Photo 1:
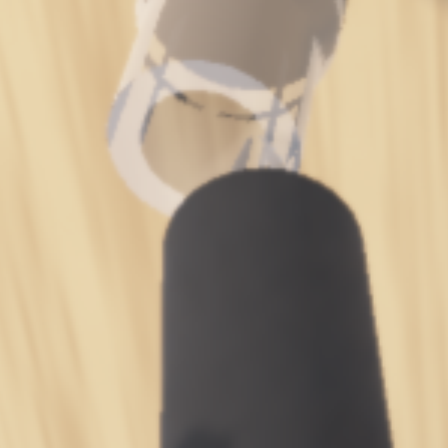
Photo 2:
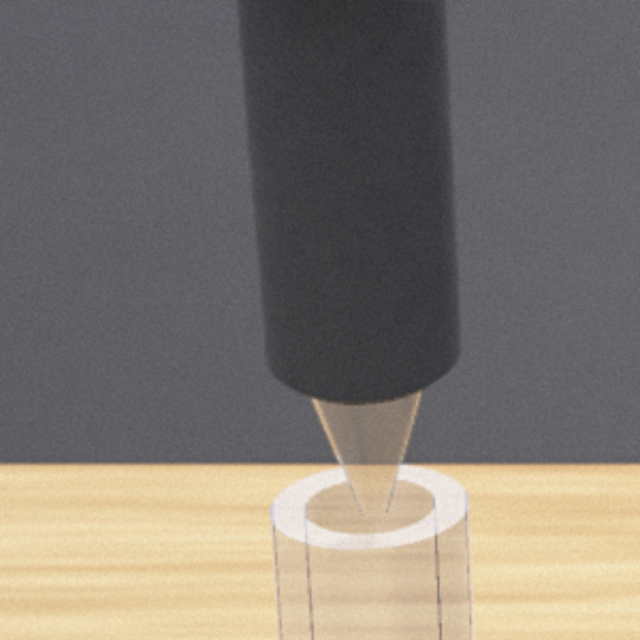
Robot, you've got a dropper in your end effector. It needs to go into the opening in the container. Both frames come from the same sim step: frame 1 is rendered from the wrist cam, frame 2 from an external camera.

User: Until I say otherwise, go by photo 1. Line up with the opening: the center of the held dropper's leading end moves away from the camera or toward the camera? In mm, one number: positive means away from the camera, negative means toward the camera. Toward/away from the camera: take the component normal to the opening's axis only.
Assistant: 2.6
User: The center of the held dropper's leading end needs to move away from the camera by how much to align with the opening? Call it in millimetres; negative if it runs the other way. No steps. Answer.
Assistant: 2.6
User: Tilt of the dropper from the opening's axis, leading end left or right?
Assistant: Left
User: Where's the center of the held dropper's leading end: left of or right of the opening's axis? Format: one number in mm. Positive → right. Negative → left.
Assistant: 4.4
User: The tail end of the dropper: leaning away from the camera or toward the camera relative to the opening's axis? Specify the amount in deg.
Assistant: Toward, 4 degrees
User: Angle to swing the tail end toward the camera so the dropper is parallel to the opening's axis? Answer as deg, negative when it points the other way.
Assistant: -4
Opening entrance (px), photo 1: (204, 146)
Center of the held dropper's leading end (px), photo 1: (257, 145)
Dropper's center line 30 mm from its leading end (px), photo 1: (271, 355)
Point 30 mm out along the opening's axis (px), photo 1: (147, 359)
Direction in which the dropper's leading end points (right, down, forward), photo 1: [-0.16, -0.65, 0.74]
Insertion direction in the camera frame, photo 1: [0.00, -0.67, 0.74]
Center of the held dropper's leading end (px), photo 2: (374, 513)
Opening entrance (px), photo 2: (369, 505)
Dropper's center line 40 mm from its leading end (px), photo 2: (348, 99)
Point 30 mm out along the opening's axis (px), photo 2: (352, 183)
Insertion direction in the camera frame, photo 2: [-0.03, 0.93, 0.36]
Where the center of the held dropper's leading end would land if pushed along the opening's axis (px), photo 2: (375, 530)
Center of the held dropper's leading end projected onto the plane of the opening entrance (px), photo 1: (259, 135)
